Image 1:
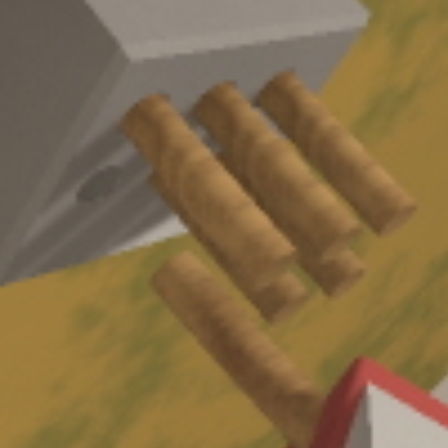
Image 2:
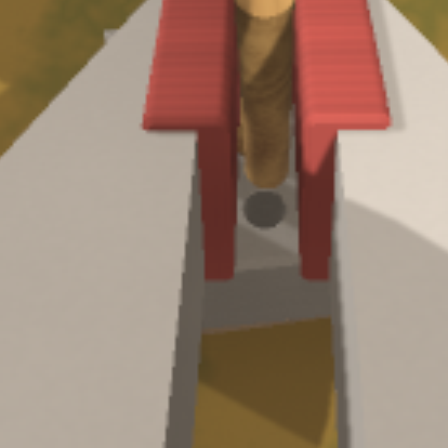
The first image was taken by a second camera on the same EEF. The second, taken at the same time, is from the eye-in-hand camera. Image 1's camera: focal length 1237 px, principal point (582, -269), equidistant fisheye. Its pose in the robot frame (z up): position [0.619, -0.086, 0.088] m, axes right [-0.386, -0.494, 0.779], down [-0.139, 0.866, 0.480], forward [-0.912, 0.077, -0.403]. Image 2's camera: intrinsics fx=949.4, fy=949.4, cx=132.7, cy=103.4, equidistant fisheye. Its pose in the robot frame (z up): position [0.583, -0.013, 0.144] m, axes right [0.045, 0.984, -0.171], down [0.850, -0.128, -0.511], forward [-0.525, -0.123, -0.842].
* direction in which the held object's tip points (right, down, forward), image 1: [-0.73, -0.50, 0.46]
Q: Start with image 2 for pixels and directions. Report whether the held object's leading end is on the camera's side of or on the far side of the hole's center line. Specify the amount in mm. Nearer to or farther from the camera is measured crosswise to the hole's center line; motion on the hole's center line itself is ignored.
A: camera's side, 0.3 mm
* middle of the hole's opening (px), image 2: (264, 208)
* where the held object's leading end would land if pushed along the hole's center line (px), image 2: (260, 210)
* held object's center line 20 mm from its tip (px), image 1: (305, 418)
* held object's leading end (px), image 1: (172, 270)
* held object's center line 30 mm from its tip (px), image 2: (265, 44)
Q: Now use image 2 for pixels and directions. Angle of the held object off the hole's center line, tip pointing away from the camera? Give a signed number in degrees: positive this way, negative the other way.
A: 5
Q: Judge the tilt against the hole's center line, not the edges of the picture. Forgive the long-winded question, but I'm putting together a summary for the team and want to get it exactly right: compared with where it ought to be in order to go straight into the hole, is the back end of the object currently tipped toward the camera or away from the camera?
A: Toward
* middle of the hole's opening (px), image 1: (99, 184)
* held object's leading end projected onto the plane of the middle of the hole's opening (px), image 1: (100, 181)
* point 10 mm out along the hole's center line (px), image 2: (270, 175)
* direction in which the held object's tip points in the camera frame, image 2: [0.13, 0.46, 0.88]
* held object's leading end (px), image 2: (267, 168)
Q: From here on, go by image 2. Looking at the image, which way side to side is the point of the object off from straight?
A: Right
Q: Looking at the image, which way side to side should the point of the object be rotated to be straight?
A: Left
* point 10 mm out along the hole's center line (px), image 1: (157, 258)
